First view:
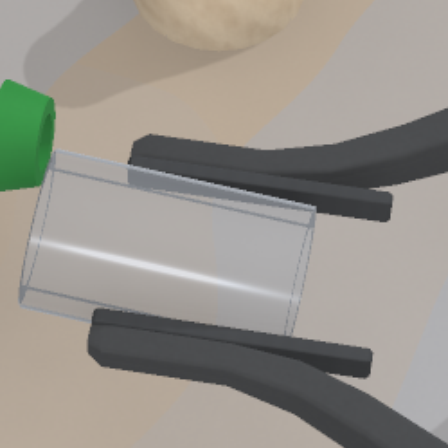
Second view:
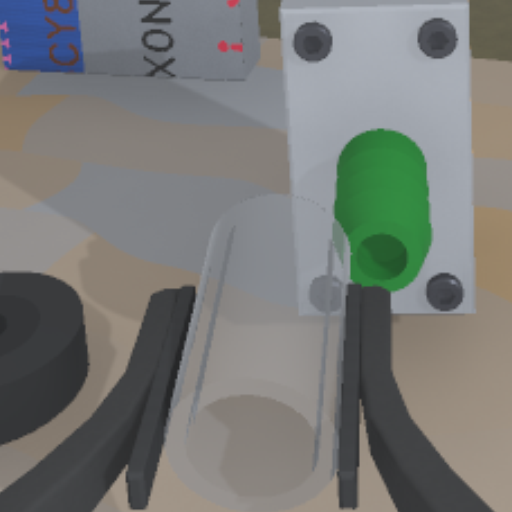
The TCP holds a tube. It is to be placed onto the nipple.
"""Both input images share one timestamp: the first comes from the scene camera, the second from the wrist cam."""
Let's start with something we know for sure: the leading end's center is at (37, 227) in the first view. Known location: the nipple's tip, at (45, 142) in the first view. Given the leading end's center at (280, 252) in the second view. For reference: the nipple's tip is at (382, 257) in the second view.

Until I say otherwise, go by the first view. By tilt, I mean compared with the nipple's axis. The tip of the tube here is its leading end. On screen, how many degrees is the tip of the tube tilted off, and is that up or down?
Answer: 4°, up
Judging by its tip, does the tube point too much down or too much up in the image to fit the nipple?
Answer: up
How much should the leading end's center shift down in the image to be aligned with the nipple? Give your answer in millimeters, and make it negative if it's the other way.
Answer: -11.4
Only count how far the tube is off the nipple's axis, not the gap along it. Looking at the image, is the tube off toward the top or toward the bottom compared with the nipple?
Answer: It's off toward the bottom of the image.
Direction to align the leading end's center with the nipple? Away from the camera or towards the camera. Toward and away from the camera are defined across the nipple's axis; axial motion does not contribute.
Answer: Away
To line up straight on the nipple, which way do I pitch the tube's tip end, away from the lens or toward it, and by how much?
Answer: Away from the lens, 5°
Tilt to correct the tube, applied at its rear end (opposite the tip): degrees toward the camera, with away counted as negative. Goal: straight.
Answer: 5°
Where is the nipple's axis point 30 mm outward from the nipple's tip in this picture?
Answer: (261, 173)
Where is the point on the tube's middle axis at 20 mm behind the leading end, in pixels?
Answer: (186, 260)
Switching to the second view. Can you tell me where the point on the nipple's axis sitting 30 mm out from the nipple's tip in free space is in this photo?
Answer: (382, 393)
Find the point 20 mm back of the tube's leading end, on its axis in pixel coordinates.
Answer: (265, 352)
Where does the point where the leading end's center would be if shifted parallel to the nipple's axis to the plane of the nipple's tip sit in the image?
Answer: (281, 242)
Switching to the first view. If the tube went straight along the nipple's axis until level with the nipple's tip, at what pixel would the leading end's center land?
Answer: (18, 224)
